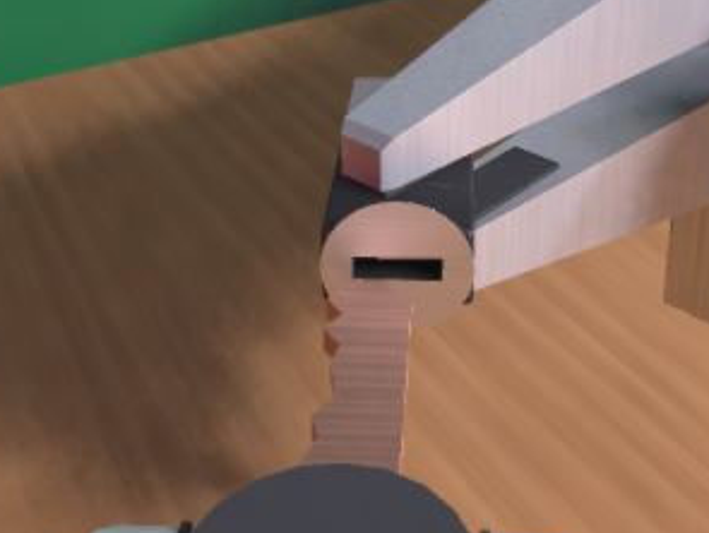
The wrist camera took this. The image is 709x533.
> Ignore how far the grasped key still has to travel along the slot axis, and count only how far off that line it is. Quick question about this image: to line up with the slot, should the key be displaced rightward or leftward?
It should be displaced rightward.
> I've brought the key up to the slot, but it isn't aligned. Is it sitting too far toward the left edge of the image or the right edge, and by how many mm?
The left edge, 2.4 mm
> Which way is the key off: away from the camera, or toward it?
away
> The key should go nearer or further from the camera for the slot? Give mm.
Nearer, 1.5 mm.
